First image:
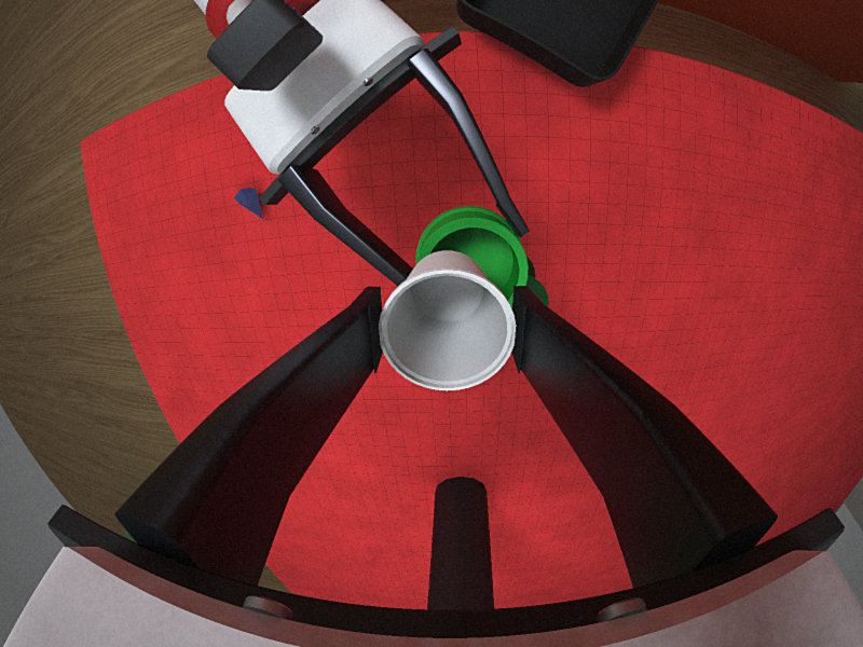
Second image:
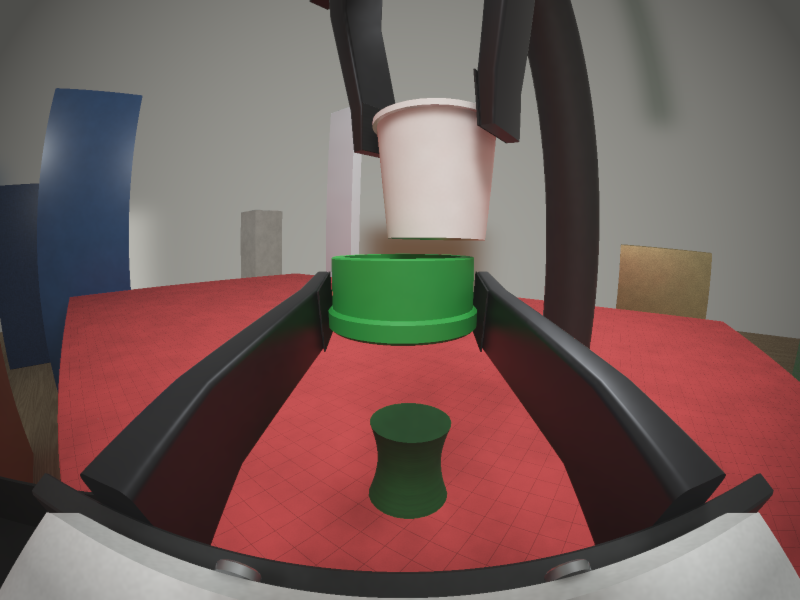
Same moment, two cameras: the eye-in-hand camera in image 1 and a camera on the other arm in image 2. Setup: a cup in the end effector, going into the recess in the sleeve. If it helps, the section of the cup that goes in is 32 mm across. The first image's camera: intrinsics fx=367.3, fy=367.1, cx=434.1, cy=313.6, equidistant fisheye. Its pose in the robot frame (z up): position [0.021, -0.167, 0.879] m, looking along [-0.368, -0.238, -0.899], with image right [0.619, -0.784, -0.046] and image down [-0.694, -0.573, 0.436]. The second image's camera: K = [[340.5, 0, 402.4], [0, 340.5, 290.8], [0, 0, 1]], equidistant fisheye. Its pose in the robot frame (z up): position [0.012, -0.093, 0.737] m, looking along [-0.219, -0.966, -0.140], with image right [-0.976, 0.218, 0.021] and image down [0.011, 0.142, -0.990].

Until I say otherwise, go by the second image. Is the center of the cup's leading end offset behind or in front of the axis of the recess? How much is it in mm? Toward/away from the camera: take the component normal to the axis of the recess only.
2.8 mm in front

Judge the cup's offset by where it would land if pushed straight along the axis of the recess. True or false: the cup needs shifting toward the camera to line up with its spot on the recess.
False

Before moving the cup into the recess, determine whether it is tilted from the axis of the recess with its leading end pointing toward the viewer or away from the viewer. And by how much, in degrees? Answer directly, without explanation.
1 deg toward

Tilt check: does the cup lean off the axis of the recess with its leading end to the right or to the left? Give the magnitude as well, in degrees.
1 deg left

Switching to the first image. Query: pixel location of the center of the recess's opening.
(472, 273)

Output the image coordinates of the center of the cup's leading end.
(447, 287)

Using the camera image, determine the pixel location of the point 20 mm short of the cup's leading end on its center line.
(447, 308)

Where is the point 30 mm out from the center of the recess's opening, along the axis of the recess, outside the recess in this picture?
(478, 301)

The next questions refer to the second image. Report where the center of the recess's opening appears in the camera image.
(402, 255)

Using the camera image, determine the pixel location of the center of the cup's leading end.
(436, 238)

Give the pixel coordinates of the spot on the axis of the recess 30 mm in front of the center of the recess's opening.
(402, 168)

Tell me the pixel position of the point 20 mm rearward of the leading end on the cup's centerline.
(436, 179)

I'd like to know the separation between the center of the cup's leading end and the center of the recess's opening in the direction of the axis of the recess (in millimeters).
5.8

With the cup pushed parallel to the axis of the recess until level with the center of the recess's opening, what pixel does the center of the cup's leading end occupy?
(436, 256)

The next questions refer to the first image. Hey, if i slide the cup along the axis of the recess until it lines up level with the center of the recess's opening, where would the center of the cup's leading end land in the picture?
(447, 283)

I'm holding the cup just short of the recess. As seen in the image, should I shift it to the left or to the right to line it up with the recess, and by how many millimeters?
To the right, 11.2 mm

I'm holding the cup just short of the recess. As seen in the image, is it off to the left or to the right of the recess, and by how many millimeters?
To the left, 11.2 mm
